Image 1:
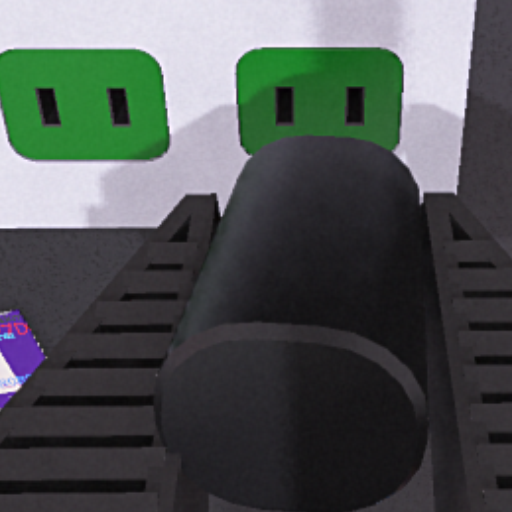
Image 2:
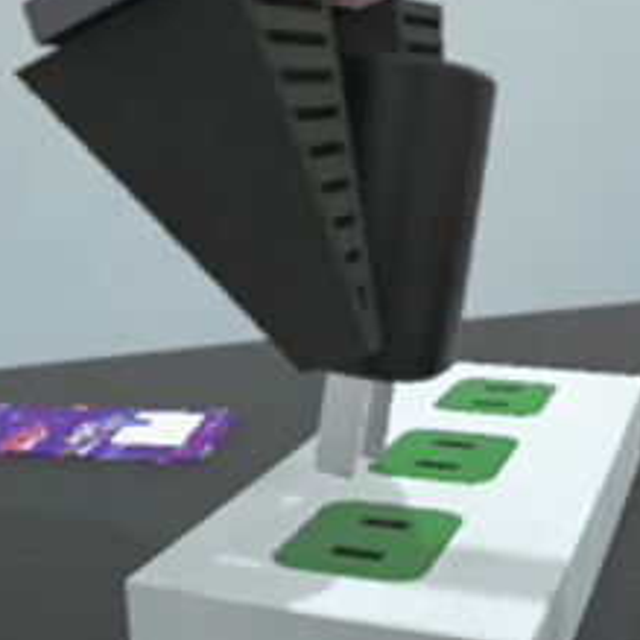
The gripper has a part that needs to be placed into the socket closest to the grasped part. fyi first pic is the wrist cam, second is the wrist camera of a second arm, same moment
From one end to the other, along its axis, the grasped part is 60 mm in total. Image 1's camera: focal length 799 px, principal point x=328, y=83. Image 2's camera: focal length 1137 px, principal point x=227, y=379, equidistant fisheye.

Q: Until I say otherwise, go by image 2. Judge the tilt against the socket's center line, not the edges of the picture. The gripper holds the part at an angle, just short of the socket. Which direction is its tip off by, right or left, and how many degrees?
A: Left, 9 degrees
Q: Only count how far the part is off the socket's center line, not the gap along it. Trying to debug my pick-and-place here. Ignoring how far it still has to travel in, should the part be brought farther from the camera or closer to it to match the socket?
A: Farther
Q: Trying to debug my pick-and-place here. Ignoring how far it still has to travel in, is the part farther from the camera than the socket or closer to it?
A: Closer
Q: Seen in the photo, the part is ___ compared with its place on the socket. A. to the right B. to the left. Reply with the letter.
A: B
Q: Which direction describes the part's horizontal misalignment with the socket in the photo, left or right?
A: Left
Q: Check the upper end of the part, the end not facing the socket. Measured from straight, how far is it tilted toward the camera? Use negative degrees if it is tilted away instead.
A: -3°
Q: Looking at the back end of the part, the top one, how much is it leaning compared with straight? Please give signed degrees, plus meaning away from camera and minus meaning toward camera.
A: +3°
